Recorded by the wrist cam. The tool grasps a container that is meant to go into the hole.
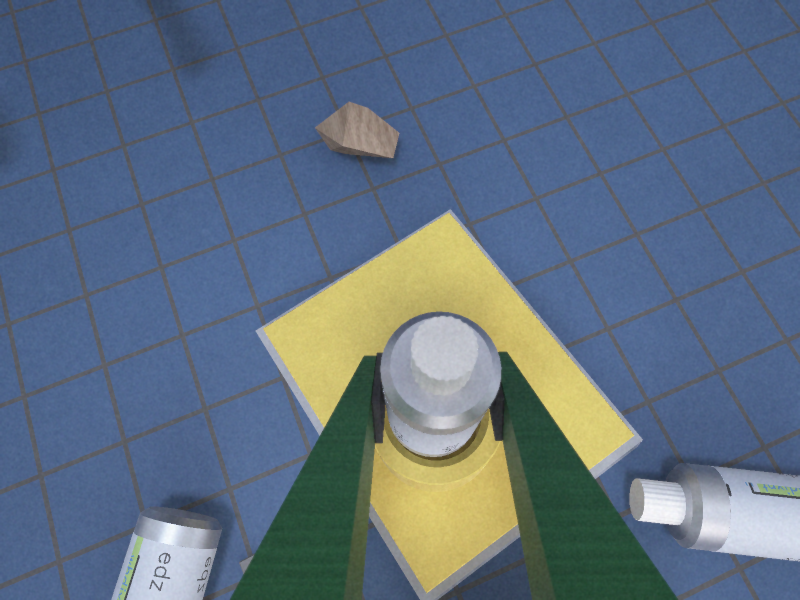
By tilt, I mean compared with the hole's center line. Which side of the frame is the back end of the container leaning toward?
Right
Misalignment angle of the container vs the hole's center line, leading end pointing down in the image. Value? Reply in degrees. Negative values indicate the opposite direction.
0
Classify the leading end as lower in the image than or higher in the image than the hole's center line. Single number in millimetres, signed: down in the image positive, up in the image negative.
0
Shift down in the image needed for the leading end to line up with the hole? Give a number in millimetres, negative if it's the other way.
0
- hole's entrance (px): (435, 412)
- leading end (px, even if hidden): (432, 412)
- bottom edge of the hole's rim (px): (436, 459)
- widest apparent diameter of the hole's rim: 93 px
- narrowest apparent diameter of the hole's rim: 91 px
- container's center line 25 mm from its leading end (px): (436, 391)
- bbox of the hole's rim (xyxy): [389, 367, 481, 459]
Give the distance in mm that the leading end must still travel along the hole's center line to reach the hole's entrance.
Unclear when looking along the axis: probably 0 to 5 mm. A side view would help.
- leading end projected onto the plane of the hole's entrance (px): (432, 413)
